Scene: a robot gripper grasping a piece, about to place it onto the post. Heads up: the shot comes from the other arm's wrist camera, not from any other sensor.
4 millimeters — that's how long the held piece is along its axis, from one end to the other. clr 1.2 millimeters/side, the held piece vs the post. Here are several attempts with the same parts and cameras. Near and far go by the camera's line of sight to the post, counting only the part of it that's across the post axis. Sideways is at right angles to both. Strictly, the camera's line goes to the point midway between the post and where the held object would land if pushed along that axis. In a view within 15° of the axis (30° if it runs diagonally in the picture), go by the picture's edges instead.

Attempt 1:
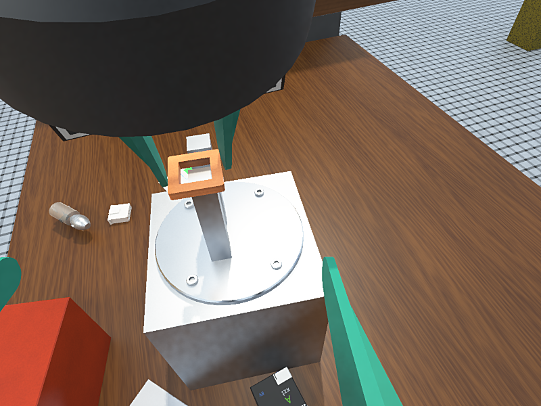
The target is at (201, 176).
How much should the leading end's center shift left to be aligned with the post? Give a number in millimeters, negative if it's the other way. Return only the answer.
-1.9

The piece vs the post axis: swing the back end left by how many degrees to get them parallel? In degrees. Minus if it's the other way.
0

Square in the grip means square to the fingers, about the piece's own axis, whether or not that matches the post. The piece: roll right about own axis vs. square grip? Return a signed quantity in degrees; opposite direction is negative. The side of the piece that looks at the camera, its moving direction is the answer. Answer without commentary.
-9

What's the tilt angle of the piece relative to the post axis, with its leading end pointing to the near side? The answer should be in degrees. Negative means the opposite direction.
-2
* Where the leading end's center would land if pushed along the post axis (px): (197, 178)

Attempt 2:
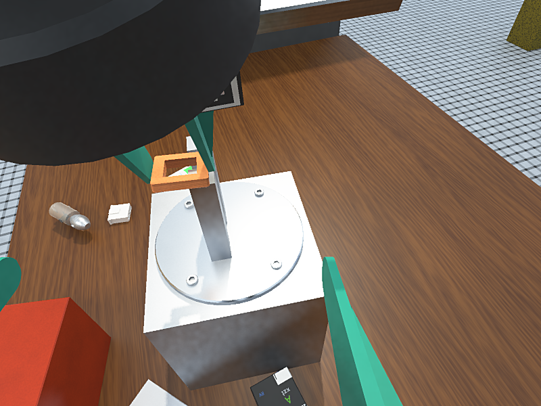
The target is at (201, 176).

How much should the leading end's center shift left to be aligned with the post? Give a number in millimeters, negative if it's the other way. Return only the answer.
-7.4

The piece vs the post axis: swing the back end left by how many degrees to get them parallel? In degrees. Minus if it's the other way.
5

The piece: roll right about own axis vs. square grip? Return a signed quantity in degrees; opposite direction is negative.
1

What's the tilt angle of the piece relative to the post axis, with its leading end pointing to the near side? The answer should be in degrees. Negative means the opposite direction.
9
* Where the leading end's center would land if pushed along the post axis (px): (183, 179)

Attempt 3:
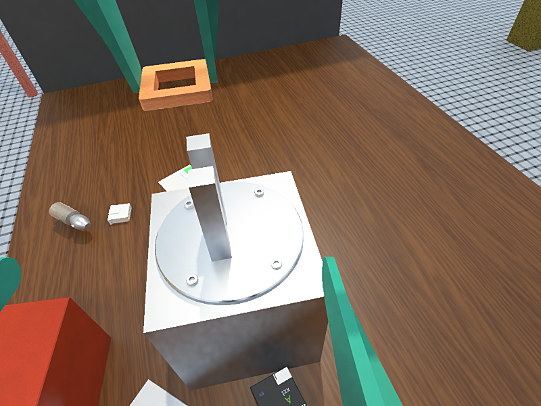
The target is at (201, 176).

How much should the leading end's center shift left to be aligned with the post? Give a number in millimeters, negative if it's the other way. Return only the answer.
0.0

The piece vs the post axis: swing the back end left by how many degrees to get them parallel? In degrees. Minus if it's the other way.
0

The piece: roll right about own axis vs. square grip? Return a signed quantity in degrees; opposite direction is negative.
0

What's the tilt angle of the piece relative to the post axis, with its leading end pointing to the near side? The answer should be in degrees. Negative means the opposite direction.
0
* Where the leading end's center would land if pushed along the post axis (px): (201, 176)

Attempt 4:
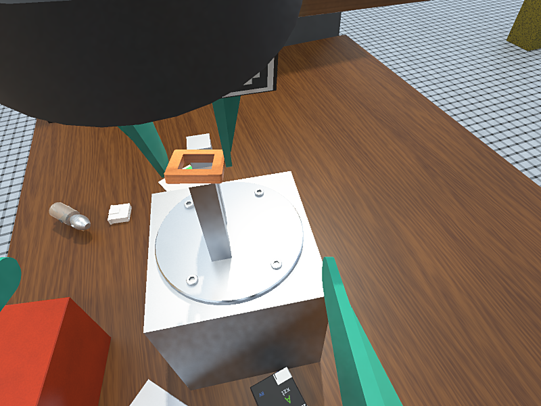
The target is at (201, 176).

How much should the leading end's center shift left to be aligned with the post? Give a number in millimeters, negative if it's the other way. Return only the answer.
-0.7

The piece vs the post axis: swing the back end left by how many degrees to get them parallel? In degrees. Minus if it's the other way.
7

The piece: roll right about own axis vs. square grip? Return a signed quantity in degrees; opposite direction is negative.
-8

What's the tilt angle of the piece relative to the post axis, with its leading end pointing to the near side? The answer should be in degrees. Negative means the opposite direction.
12
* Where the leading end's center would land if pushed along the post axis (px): (199, 177)

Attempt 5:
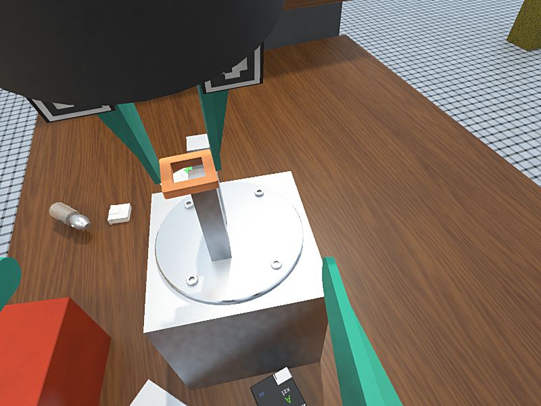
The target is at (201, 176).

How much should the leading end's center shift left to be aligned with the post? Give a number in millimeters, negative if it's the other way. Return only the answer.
-4.7

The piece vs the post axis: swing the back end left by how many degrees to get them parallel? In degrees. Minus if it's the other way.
1

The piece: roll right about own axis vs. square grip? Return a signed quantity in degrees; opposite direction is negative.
0

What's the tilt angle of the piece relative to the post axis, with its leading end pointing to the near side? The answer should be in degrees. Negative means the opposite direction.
2
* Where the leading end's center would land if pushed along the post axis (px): (189, 178)

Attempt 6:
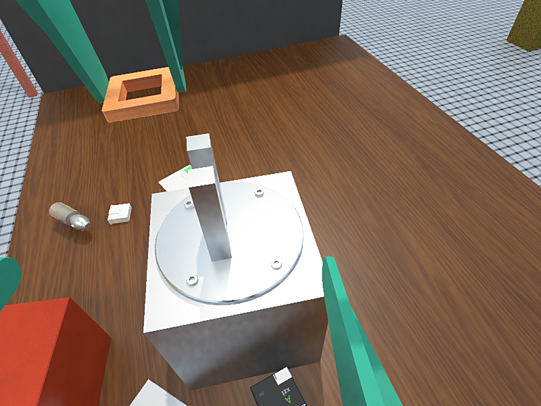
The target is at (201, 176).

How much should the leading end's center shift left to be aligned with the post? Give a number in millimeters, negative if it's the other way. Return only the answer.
-11.0

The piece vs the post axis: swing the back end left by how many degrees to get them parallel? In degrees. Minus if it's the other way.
-2

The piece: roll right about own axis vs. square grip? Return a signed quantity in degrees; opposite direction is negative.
0
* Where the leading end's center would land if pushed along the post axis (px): (175, 184)

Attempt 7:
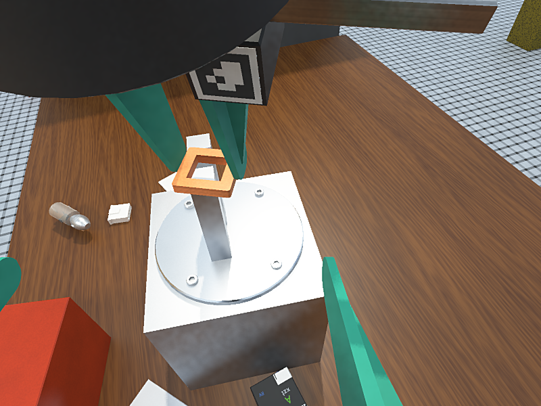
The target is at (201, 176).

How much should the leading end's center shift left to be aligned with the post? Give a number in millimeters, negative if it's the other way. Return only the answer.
3.5

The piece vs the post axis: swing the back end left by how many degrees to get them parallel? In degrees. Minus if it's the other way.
1

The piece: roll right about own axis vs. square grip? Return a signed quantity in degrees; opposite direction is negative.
2

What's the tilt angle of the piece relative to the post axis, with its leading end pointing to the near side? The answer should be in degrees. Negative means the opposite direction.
-1
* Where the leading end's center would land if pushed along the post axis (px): (212, 188)

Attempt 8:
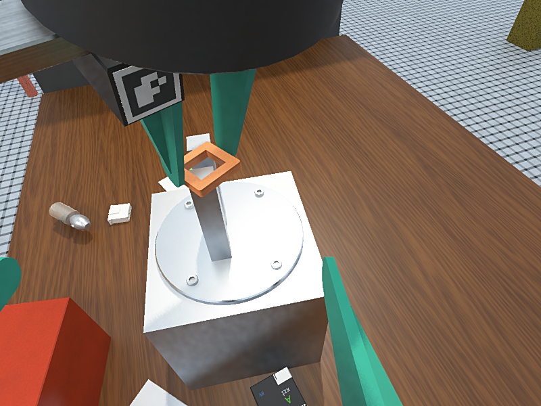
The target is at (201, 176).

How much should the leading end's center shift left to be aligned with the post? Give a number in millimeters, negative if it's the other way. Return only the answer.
2.5

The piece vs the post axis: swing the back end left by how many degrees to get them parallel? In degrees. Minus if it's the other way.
-2

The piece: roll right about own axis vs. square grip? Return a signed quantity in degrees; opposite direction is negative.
6
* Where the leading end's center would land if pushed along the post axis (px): (206, 174)
